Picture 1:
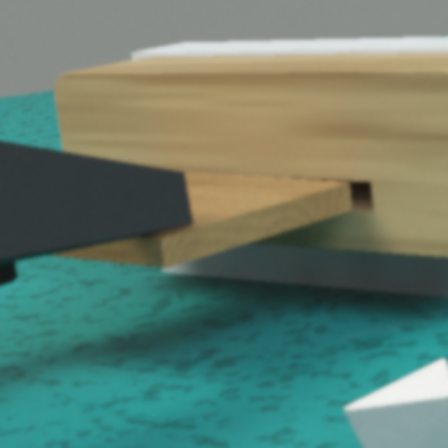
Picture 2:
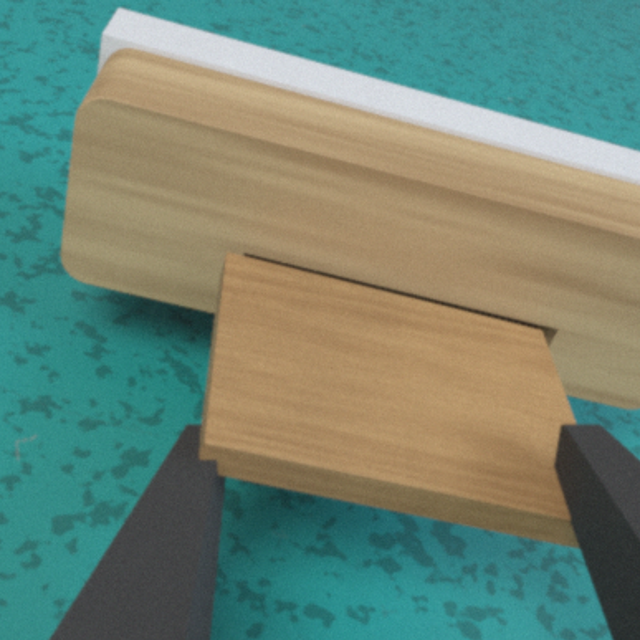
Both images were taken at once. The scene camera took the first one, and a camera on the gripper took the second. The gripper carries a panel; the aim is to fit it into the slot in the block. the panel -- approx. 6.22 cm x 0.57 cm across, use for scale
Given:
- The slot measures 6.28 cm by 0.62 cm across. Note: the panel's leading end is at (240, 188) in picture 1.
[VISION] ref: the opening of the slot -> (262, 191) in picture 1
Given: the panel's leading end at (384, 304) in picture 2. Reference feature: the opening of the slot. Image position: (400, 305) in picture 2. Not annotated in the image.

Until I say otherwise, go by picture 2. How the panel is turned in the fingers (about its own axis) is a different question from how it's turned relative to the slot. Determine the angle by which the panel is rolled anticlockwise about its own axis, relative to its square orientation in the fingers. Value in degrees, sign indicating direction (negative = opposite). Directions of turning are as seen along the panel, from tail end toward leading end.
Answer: -16
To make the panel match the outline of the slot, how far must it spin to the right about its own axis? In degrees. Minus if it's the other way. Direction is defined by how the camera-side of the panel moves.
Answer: -1
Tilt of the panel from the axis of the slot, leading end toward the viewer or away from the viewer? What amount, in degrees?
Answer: toward, 1°
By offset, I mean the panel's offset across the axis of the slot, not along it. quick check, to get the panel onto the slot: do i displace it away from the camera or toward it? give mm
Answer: away from the camera, 2.5 mm
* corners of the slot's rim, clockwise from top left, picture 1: (160, 172), (371, 181), (374, 211), (164, 200)
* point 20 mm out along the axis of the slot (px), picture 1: (193, 210)
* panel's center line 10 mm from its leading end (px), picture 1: (206, 197)
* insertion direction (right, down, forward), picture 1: [0.62, -0.24, 0.75]
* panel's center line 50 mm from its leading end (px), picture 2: (409, 490)
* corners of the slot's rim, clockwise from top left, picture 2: (244, 252), (558, 329), (544, 354), (237, 281)
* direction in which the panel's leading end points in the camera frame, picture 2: [0.00, -0.64, 0.77]
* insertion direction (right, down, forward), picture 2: [0.03, -0.63, 0.77]
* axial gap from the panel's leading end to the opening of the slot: 2.9 mm
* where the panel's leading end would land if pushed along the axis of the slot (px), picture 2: (383, 296)
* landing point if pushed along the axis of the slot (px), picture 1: (249, 185)
